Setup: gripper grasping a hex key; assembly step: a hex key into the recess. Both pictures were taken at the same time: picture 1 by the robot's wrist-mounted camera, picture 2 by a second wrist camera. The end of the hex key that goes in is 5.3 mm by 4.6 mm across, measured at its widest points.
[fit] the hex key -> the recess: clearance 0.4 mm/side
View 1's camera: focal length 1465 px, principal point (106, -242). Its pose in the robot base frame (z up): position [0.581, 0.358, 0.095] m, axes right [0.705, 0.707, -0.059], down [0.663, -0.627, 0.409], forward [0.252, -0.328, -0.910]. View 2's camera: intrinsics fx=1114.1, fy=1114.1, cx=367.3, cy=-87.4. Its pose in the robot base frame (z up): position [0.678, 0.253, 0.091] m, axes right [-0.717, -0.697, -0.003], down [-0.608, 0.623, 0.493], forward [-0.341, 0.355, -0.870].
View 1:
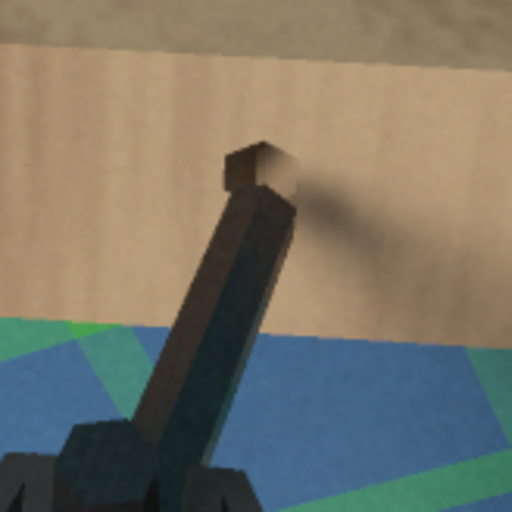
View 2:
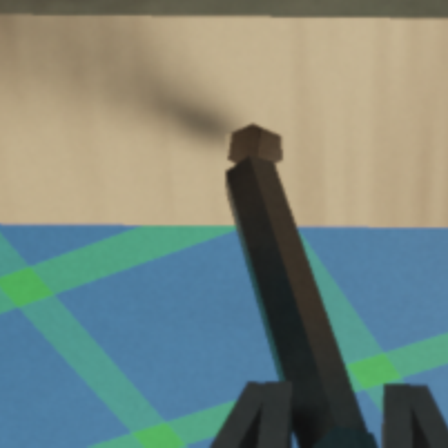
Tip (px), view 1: (263, 211)
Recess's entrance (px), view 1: (260, 174)
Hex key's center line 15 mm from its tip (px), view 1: (199, 370)
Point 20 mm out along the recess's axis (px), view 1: (273, 398)
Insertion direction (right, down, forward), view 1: [0.06, -0.41, 0.91]
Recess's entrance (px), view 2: (254, 148)
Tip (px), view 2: (249, 175)
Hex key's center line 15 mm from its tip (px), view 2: (288, 298)
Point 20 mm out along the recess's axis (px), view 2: (231, 318)
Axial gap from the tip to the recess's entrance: 0.37 cm
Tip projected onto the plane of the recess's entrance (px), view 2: (253, 147)
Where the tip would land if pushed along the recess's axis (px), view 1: (261, 175)
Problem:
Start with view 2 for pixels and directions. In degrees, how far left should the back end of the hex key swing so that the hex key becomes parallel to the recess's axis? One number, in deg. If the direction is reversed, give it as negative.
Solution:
17
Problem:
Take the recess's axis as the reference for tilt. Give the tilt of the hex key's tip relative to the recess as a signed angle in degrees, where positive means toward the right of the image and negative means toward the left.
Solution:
-17°
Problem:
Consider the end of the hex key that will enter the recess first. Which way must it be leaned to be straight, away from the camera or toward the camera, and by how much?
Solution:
Toward the camera, 3°
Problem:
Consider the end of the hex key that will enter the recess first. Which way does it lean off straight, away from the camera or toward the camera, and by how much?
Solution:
Away from the camera, 3°
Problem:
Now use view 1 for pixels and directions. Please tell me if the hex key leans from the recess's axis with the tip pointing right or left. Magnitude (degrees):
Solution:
17 degrees right
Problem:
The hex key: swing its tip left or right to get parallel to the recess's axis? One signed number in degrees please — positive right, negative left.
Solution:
-17
